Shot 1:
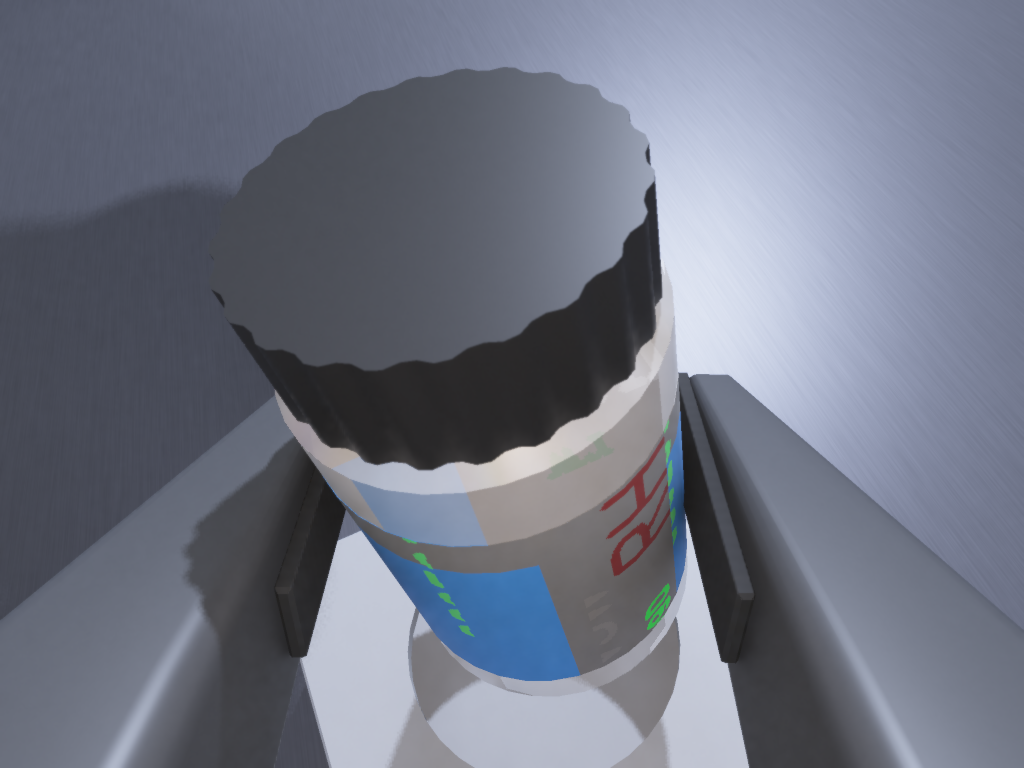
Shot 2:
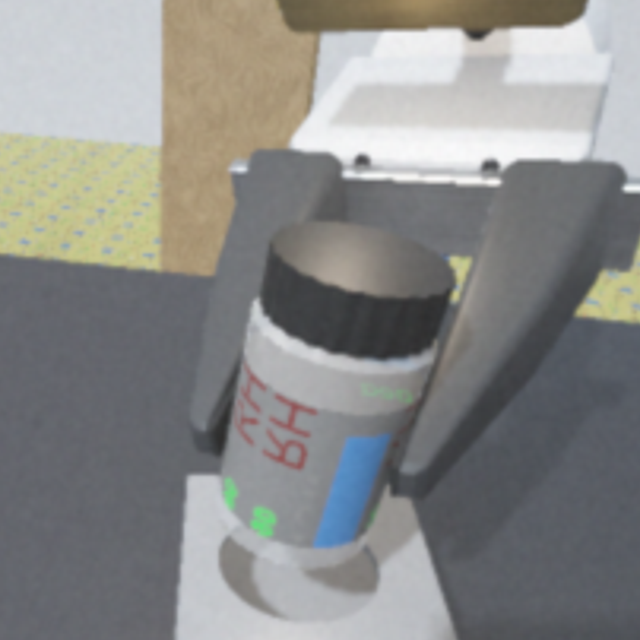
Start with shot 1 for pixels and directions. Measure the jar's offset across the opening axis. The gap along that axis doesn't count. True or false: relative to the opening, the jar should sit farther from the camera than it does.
False
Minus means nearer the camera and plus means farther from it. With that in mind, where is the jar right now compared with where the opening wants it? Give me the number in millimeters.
+3.4 mm
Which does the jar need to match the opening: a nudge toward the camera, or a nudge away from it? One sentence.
It needs a nudge toward the camera.
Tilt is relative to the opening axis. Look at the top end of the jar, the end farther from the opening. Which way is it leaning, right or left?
Left
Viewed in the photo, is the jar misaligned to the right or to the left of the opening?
Right
